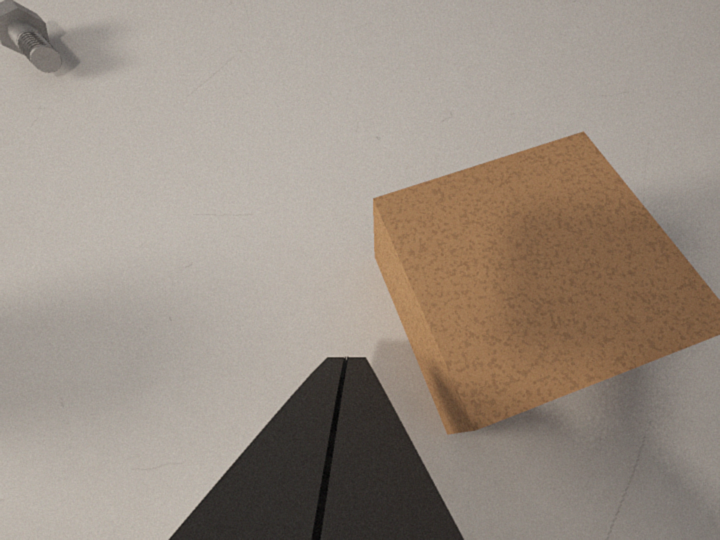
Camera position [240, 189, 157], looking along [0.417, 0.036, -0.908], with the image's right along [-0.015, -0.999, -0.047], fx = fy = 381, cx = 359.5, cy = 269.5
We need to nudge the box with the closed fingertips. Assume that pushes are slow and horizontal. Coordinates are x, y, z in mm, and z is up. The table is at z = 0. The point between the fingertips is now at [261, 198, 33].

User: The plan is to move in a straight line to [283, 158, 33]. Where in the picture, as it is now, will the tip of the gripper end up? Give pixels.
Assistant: [464, 304]

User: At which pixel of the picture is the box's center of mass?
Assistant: [515, 283]

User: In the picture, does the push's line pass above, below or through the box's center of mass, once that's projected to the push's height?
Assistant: Through it

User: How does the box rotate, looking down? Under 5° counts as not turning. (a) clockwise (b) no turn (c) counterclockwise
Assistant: b

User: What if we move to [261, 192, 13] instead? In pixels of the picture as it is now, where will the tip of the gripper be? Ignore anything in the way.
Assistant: [366, 381]

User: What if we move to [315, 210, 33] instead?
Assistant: [316, 226]

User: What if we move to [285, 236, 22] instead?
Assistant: [249, 314]

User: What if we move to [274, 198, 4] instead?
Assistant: [353, 352]

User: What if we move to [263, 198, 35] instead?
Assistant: [347, 366]

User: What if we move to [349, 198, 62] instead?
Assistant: [340, 98]
